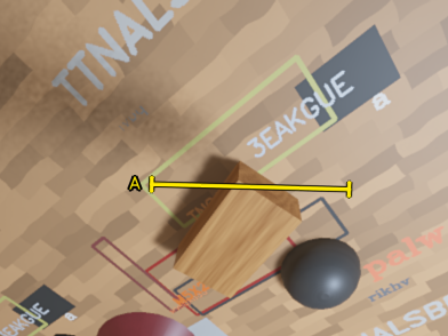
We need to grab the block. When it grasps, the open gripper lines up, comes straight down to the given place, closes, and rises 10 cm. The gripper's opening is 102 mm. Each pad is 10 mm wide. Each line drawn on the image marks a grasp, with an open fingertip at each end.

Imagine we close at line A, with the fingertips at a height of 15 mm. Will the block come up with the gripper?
No
